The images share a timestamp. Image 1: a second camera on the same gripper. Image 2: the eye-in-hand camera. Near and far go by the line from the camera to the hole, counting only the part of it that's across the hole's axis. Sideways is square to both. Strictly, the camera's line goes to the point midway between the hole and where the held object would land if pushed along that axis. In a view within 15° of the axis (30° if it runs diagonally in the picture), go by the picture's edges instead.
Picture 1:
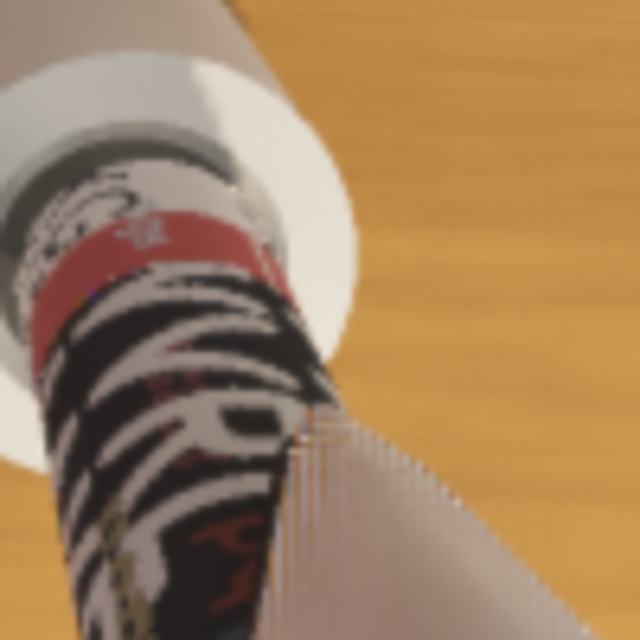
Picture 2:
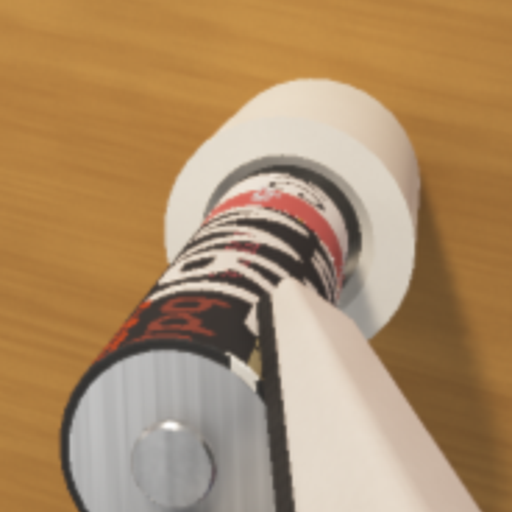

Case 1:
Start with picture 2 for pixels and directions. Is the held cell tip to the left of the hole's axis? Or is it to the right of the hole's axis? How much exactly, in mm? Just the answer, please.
Left, 1 mm

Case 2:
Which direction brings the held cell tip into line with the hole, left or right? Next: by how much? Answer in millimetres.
Right, 1 mm

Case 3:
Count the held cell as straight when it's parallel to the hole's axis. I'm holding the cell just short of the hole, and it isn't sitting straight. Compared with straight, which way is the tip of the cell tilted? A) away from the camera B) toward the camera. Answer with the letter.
A

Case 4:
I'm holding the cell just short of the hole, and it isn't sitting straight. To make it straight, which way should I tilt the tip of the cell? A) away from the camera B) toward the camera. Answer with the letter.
B
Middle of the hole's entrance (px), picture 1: x=131, y=274
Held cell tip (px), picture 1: x=146, y=279
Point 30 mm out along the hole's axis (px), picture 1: x=190, y=424
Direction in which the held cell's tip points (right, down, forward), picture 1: [-0.21, -0.38, 0.90]
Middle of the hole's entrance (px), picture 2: x=285, y=240
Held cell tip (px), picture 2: x=277, y=243
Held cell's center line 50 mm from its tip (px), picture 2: x=217, y=370
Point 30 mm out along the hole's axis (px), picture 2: x=251, y=312
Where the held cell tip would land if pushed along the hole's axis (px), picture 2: x=279, y=239
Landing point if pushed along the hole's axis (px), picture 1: x=143, y=272

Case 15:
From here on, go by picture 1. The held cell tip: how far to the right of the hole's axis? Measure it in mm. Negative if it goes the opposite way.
1
